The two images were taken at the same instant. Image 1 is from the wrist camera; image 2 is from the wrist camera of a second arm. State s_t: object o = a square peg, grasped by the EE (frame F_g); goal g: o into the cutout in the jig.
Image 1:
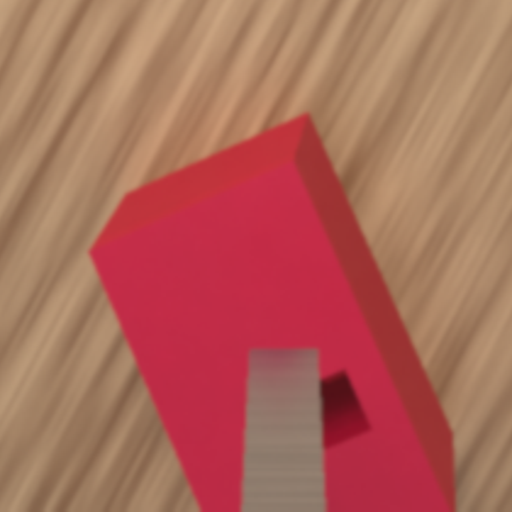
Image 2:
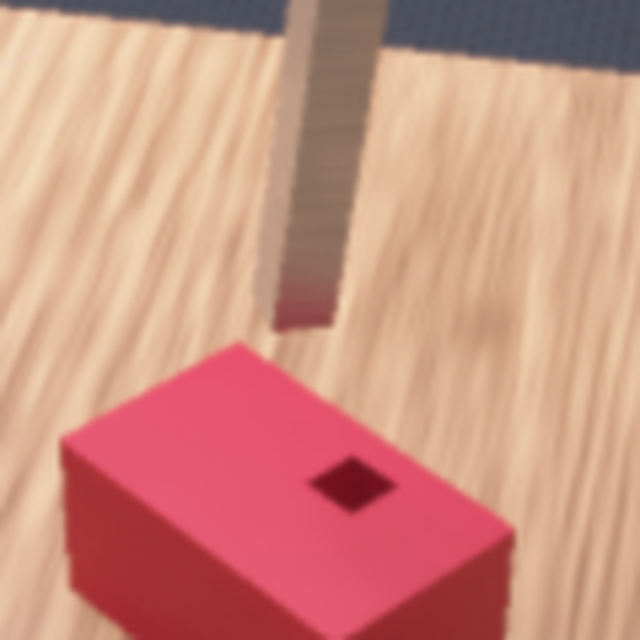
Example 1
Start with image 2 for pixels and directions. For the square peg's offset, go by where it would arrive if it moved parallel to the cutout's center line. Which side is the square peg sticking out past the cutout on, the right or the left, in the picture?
left

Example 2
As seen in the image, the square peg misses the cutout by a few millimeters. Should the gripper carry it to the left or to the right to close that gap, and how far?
To the right, 8.3 mm

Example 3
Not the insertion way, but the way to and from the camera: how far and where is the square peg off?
10.1 mm too far from the camera

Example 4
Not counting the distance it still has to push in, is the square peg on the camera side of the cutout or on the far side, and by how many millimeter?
On the far side, 10.1 mm.

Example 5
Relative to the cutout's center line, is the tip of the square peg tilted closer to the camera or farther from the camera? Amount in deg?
Farther, 1°

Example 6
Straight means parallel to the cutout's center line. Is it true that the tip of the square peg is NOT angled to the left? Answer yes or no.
no

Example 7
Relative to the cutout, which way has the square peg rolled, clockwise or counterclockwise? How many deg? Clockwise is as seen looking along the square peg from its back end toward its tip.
Clockwise, 25°

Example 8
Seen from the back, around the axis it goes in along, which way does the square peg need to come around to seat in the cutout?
Counterclockwise
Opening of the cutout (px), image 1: [329, 411]
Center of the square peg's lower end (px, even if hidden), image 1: [283, 380]
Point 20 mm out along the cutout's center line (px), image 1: [319, 482]
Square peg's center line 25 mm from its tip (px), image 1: [283, 488]
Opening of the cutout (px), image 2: [352, 484]
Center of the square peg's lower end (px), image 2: [292, 312]
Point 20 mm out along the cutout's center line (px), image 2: [356, 362]
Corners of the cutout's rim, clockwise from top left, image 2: [304, 482], [353, 453], [400, 486], [351, 516]
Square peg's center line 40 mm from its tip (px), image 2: [332, 42]
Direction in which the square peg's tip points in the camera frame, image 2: [-0.11, 0.70, 0.70]
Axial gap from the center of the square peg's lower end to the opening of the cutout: 20.0 mm
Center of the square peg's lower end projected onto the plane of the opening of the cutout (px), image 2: [290, 433]
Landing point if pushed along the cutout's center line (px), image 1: [297, 319]

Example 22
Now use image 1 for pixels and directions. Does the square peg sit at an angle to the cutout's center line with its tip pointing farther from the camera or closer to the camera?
Closer
